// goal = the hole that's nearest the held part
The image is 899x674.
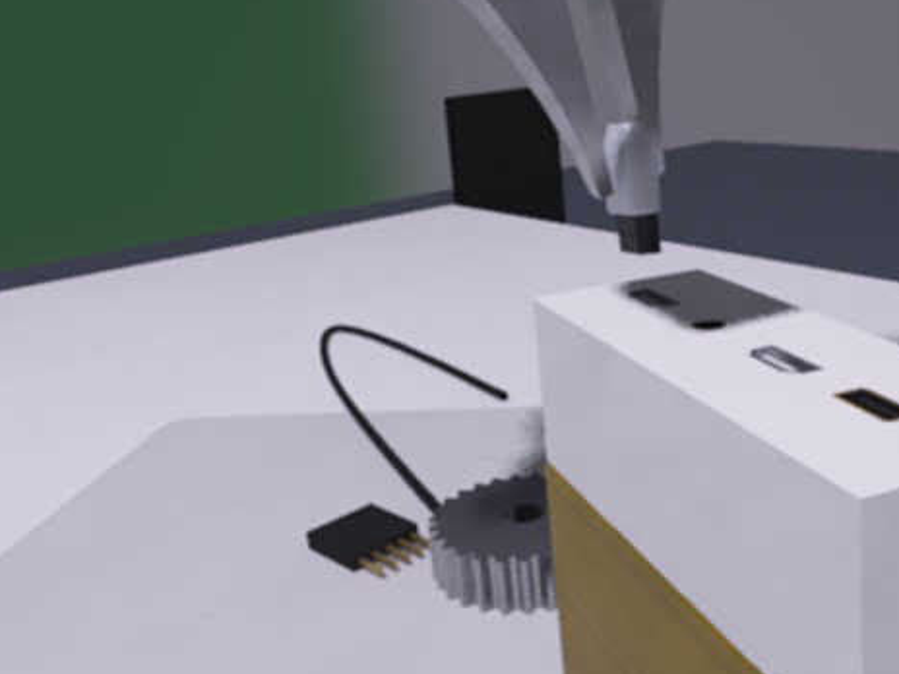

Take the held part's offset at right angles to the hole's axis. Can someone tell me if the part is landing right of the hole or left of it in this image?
It's landing left of it.
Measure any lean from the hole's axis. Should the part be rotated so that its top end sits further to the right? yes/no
yes
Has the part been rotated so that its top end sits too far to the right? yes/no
no
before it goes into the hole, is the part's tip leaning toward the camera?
yes
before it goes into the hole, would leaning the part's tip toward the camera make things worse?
yes
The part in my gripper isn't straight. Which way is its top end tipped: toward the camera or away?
Away from the camera.
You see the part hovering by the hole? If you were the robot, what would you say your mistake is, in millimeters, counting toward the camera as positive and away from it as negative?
-5 mm
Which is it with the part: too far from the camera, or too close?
Too far from the camera, 5 mm.
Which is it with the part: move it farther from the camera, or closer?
Move it closer to the camera, 5 mm.
